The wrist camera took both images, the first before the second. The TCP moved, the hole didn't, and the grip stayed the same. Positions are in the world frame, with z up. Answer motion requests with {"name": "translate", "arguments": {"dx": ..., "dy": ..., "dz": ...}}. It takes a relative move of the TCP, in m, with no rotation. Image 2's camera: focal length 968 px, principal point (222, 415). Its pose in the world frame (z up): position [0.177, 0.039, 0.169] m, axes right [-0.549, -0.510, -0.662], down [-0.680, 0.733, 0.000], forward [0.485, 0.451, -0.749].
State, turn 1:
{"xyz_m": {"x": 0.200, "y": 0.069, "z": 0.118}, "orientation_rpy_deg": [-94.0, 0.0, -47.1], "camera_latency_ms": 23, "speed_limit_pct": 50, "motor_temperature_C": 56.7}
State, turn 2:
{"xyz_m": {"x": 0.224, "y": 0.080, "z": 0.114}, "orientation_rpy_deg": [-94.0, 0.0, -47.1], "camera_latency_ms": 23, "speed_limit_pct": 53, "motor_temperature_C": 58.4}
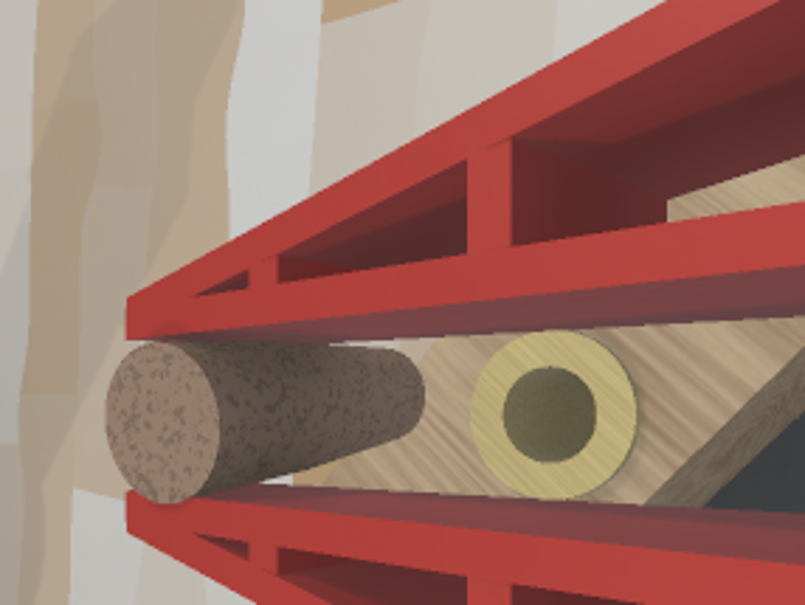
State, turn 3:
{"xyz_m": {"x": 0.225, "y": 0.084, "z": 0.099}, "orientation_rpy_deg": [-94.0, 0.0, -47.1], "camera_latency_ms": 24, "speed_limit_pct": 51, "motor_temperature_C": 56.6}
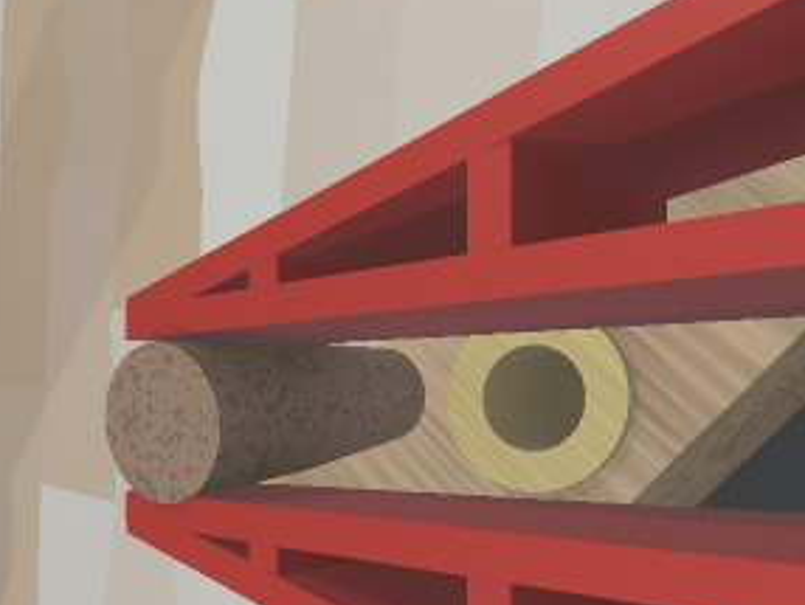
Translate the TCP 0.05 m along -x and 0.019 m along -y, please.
{"name": "translate", "arguments": {"dx": -0.050, "dy": -0.019, "dz": 0.000}}

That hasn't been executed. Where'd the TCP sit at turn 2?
{"x": 0.224, "y": 0.080, "z": 0.114}
